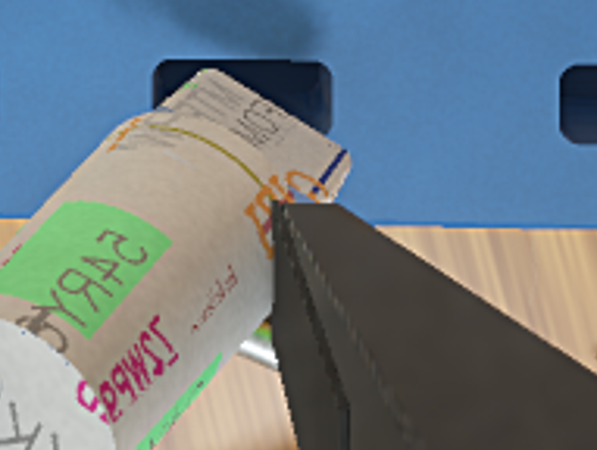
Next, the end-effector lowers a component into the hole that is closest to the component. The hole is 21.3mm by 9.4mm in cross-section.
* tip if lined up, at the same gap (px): [244, 132]
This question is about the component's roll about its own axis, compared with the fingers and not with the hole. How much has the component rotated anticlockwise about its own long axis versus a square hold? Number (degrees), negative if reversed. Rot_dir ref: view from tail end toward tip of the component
-25
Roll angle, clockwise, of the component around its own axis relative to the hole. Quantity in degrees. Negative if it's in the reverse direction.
26
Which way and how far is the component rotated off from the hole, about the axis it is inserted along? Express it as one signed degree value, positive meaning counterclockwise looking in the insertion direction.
-26°
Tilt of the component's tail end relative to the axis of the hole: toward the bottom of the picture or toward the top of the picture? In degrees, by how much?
4 degrees down
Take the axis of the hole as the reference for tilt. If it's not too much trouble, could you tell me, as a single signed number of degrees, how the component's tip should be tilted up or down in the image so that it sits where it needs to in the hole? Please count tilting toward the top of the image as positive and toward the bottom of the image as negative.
-4°
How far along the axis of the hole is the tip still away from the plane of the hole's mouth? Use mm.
Hard to tell when looking along the axis: roughly 11 to 29 mm. A look from the side would settle it.
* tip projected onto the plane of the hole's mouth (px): [263, 100]
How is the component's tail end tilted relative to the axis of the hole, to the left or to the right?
left
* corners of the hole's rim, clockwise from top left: [151, 58], [333, 60], [333, 140], [151, 137]
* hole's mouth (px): [242, 99]
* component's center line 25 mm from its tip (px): [186, 222]
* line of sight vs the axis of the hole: 15 degrees
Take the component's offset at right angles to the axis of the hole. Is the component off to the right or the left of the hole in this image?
The right
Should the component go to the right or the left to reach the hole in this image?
The left
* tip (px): [267, 133]
